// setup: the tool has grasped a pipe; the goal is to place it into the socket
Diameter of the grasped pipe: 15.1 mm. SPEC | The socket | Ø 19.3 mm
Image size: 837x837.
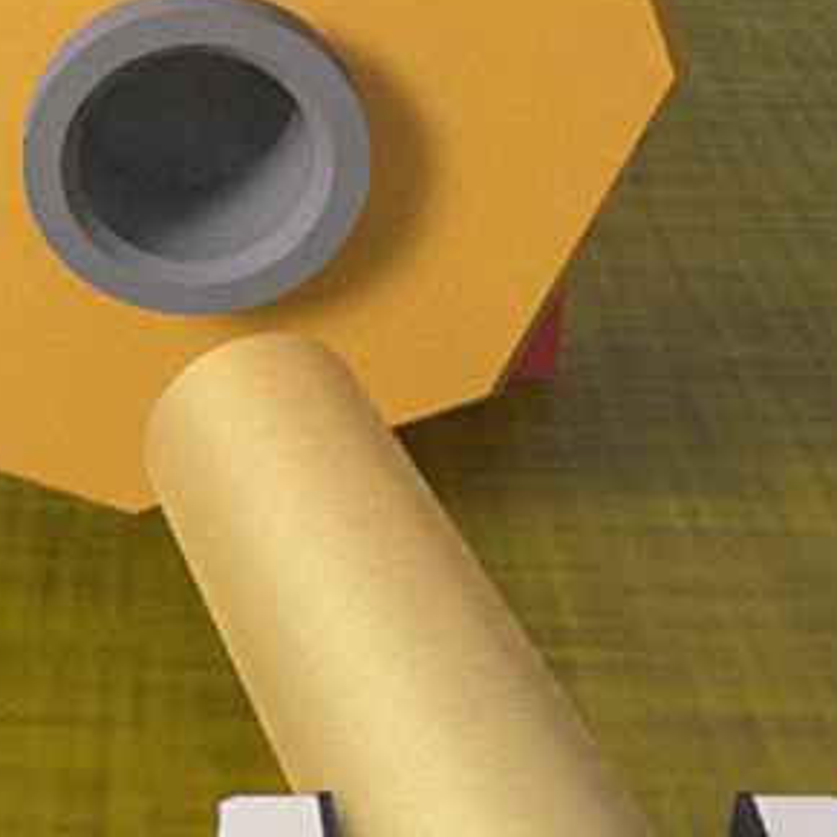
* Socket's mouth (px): (196, 167)
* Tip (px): (254, 430)
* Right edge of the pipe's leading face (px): (360, 400)
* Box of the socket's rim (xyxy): [78, 60, 315, 269]
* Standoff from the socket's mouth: 32.6 mm
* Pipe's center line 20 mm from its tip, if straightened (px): (280, 645)
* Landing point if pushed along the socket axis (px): (223, 186)
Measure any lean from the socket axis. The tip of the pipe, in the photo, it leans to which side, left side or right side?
left
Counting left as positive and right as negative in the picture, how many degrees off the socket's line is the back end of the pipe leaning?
-15°
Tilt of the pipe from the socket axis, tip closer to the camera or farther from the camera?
Closer
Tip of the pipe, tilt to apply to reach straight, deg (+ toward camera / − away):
-3°
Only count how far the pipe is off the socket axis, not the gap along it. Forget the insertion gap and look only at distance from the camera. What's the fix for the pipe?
Move it toward the camera.
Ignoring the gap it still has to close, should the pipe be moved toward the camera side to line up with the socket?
Yes
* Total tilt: 15°
